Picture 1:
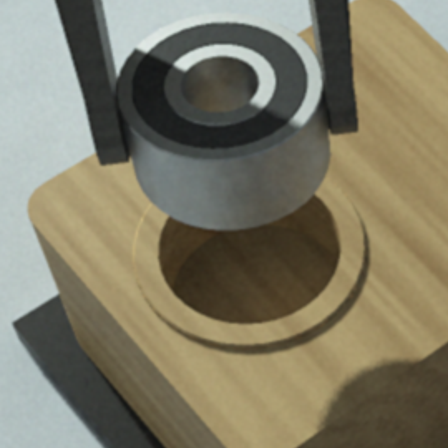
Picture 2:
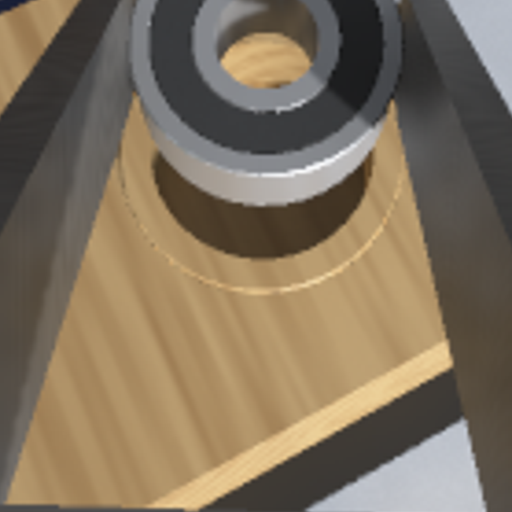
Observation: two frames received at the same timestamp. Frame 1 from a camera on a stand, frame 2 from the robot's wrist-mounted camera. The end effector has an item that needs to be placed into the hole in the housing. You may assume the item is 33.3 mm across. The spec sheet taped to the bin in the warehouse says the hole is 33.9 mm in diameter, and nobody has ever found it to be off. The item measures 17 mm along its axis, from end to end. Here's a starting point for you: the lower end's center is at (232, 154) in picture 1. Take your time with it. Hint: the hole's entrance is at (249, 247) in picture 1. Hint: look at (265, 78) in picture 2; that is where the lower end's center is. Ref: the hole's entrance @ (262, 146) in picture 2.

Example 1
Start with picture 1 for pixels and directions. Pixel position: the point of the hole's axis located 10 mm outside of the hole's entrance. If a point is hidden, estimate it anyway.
(244, 215)
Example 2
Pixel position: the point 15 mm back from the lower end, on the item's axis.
(221, 90)
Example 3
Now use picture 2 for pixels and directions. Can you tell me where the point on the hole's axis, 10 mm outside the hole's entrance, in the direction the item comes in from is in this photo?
(263, 123)
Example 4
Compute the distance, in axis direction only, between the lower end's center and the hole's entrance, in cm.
2.74 cm
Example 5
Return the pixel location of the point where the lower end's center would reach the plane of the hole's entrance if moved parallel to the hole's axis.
(262, 146)
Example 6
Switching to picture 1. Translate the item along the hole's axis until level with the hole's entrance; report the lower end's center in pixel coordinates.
(249, 247)
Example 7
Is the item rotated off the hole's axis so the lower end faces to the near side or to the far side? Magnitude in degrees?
near side, 5°
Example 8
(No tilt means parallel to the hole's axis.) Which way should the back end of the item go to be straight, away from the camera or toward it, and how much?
Toward the camera, 5 degrees.
